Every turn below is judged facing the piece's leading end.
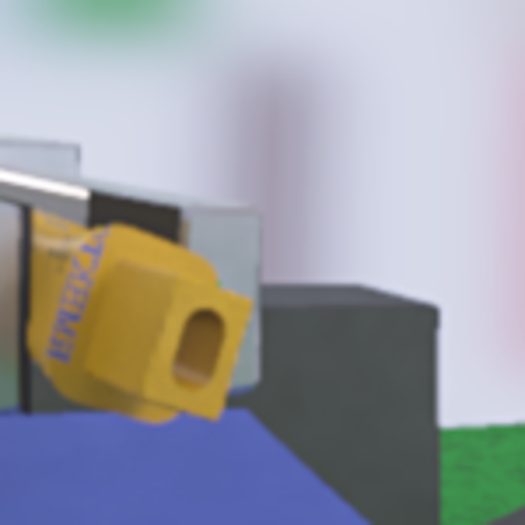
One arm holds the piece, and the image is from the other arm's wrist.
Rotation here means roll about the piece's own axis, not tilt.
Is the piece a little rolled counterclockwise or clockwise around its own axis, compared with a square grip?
Clockwise
